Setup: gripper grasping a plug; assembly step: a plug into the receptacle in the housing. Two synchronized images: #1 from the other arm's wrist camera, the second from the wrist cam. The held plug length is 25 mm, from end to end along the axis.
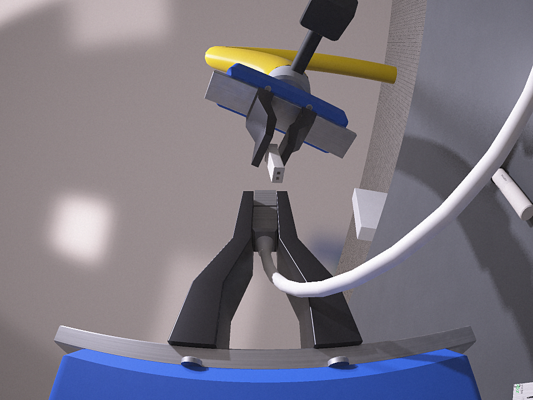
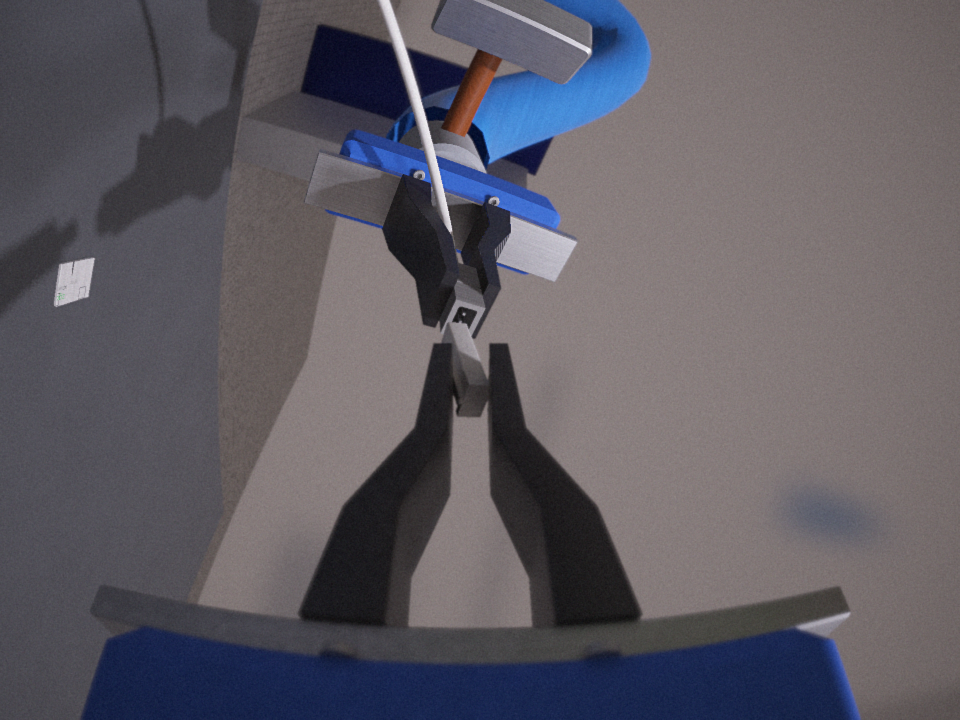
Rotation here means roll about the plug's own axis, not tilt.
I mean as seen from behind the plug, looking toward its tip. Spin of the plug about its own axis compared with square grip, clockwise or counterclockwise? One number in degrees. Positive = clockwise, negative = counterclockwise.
16

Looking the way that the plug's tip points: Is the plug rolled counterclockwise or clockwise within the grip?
Clockwise
